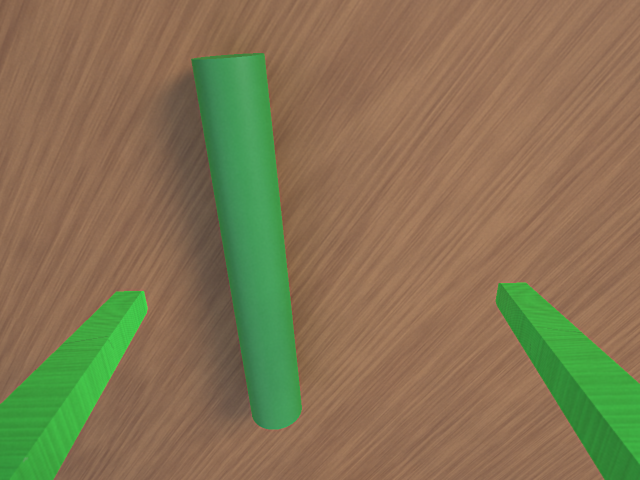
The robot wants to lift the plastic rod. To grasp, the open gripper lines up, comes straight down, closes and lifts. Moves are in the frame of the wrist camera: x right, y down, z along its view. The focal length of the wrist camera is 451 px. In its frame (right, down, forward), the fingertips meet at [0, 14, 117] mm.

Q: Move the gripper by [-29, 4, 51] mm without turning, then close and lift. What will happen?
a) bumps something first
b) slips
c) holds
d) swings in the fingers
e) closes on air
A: e

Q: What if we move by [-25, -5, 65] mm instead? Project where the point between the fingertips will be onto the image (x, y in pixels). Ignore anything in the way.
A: [257, 262]

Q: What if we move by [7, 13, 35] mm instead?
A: [341, 320]

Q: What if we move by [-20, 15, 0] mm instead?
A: [245, 355]

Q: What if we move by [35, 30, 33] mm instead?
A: [427, 371]

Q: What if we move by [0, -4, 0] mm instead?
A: [321, 281]

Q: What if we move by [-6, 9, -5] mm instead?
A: [296, 334]

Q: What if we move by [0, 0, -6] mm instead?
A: [321, 299]

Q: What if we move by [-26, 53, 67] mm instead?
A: [257, 406]
